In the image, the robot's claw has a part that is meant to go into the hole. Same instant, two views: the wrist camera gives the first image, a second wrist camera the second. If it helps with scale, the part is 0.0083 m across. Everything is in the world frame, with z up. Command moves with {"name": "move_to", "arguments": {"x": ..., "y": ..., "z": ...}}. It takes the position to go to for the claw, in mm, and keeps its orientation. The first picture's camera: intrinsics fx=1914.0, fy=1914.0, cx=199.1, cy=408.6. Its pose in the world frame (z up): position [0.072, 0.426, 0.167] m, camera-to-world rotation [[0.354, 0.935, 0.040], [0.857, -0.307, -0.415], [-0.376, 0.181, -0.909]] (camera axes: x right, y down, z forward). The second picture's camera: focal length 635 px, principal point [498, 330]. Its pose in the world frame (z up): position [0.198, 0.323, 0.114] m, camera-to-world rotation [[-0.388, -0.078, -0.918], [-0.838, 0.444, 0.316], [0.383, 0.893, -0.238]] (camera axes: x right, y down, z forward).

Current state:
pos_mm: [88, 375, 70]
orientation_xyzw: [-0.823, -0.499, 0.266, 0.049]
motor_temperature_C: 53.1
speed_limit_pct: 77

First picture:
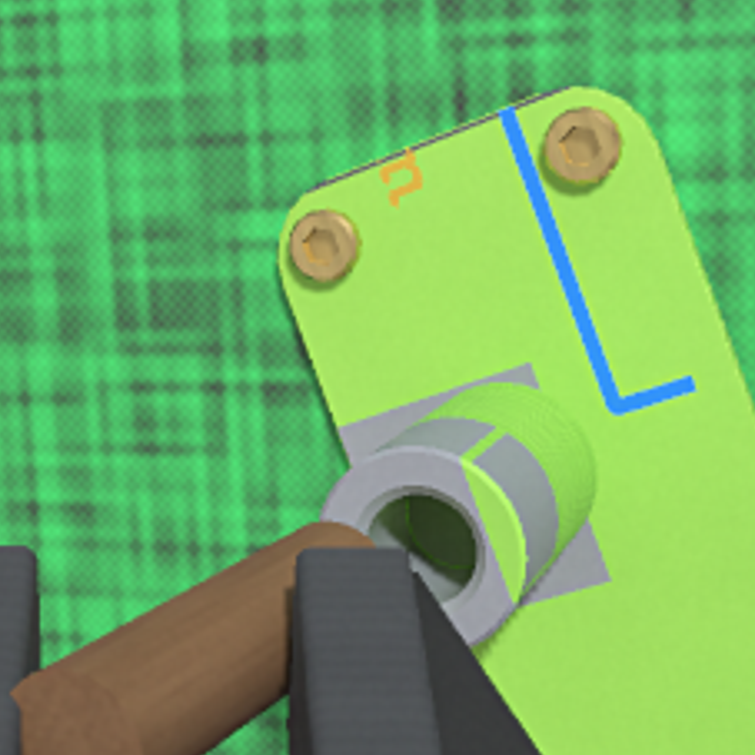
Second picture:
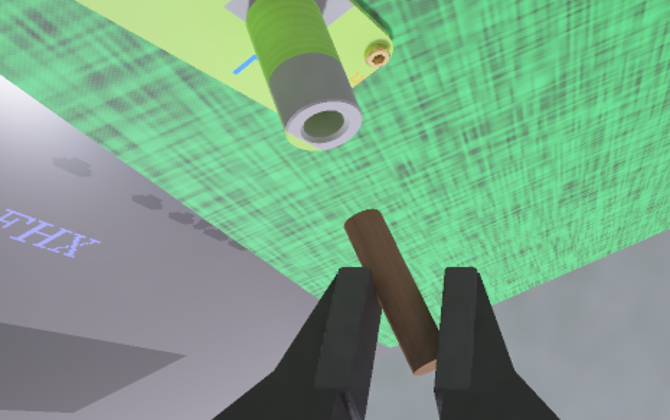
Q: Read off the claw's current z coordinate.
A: 70 mm
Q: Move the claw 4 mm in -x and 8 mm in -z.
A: {"name": "move_to", "arguments": {"x": 84, "y": 375, "z": 62}}
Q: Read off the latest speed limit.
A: 77%
